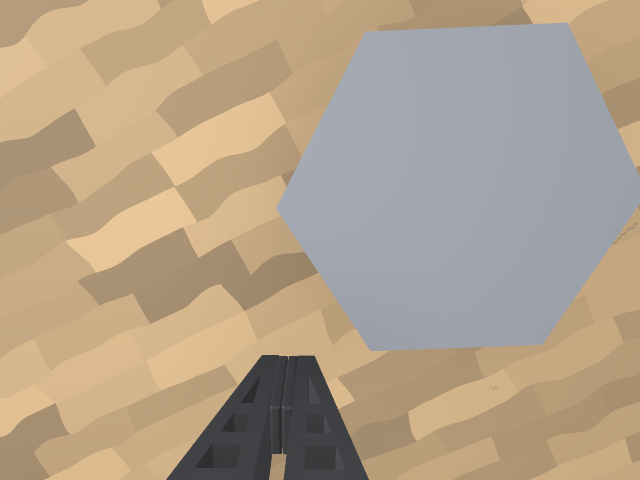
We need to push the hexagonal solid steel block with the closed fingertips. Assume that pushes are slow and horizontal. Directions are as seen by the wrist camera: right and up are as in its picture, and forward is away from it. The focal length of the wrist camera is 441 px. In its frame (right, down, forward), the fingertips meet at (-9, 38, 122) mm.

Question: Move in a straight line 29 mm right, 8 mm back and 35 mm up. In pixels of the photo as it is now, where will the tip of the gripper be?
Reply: (397, 248)

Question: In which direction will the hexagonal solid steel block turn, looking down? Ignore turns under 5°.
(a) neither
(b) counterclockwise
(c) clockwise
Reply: a
